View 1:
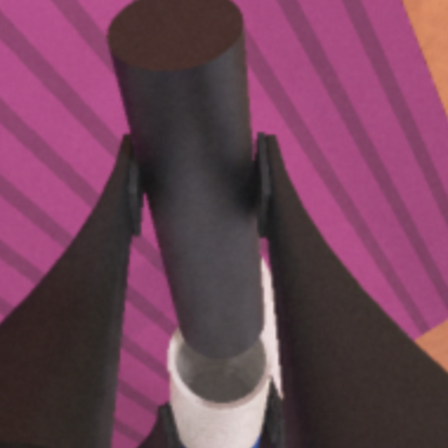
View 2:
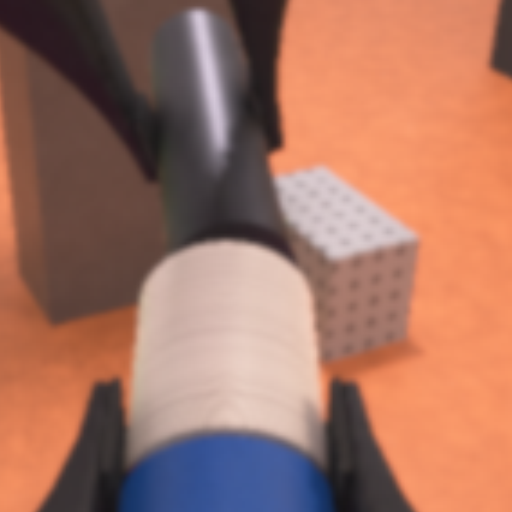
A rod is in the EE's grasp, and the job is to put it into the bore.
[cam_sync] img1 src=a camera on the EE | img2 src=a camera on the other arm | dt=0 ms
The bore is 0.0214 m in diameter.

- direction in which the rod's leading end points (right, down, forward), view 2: [0.10, 0.60, -0.79]
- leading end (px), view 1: (221, 315)

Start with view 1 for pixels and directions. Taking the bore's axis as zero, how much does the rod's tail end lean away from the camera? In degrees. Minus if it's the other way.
0
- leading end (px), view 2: (233, 275)
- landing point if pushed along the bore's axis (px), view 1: (220, 340)
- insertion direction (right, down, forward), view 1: [0.01, 0.75, 0.67]
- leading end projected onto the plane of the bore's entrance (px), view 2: (233, 328)
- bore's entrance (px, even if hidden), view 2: (225, 310)
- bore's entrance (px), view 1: (220, 355)

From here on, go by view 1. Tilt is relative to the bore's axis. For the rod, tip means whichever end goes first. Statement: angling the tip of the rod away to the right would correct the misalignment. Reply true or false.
false
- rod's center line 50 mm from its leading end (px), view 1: (197, 169)
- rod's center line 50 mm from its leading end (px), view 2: (206, 121)

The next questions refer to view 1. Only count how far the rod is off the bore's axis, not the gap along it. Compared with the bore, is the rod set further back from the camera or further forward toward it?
Further back

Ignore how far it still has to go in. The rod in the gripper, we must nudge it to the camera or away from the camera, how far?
To the camera, 4 mm.
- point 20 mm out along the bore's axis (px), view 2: (225, 226)

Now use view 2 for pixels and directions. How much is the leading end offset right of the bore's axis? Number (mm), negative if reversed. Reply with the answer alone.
1

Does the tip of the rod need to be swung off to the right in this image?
No.

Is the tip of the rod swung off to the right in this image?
Yes.
